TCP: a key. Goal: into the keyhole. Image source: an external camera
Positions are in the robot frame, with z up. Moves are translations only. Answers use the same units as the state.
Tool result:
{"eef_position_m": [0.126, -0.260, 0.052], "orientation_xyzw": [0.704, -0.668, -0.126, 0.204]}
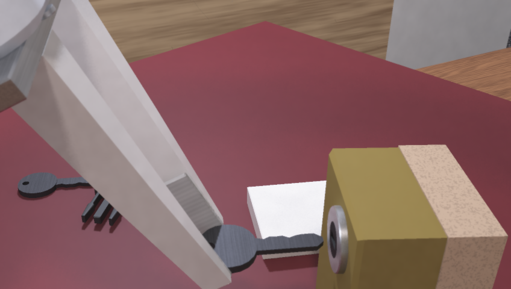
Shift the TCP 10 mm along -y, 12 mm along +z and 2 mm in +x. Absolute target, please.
[0.128, -0.270, 0.064]
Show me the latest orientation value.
[0.704, -0.668, -0.126, 0.204]
